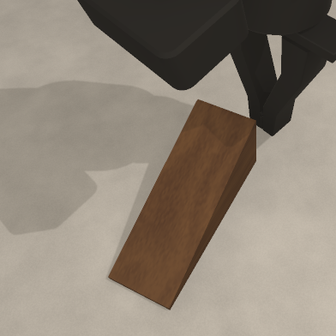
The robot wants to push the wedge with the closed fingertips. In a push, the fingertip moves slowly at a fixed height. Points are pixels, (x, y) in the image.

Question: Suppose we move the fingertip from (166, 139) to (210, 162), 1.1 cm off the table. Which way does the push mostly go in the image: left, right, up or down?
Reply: right

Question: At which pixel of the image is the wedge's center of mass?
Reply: (199, 182)

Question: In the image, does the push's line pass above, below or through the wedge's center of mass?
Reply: Above it

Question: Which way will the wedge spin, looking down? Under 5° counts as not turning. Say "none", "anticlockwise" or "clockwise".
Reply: clockwise
